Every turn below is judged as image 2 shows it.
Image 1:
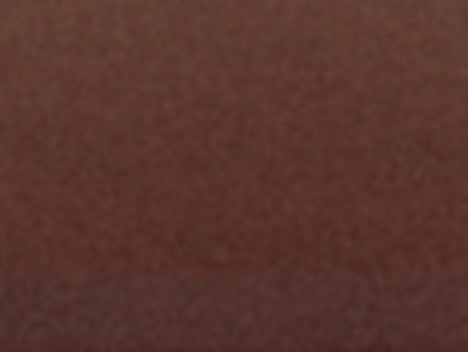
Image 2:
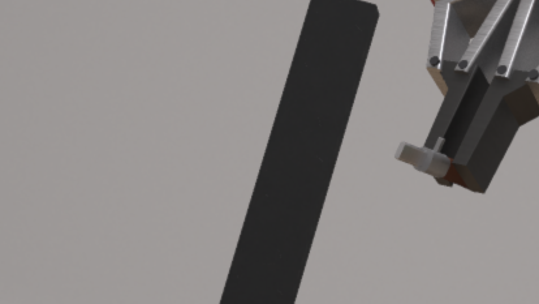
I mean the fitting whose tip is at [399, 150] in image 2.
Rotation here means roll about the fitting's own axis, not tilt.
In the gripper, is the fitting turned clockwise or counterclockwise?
clockwise

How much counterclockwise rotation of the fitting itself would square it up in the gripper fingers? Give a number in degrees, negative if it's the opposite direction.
13.2
